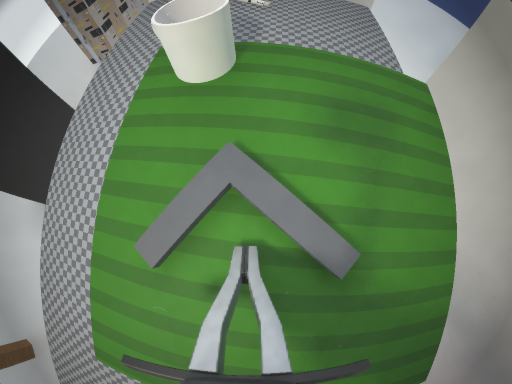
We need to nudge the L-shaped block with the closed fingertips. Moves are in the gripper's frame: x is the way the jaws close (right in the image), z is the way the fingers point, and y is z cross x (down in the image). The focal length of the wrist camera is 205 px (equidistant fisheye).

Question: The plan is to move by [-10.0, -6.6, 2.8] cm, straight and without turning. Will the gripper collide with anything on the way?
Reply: Yes

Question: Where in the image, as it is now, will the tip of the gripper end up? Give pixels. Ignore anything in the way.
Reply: [131, 170]
